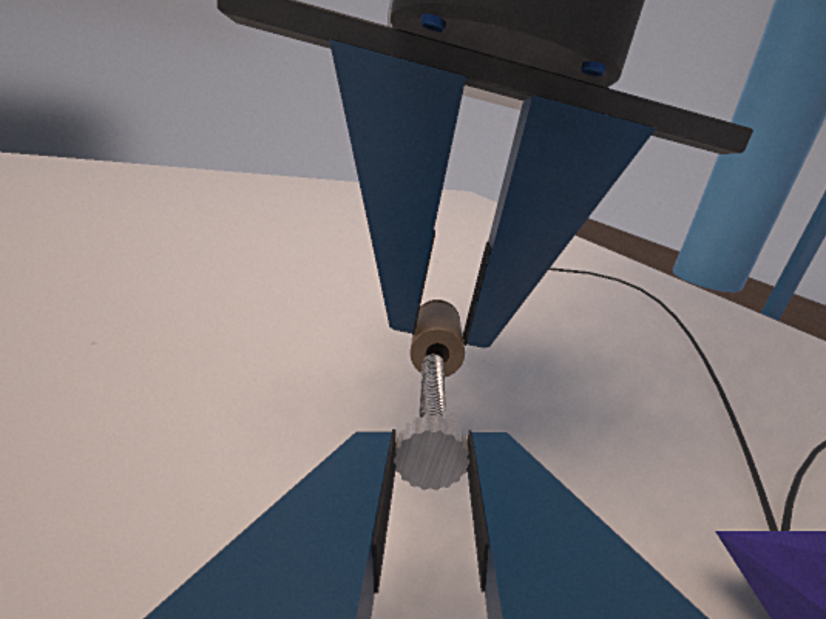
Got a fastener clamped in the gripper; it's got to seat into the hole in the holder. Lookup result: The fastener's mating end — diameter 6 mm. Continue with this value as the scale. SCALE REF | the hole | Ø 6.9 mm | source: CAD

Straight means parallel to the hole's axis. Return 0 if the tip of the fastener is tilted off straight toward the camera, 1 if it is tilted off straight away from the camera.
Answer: 0

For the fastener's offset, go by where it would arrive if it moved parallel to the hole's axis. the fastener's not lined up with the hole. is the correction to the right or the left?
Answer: to the right

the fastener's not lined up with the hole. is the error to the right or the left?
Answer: to the left
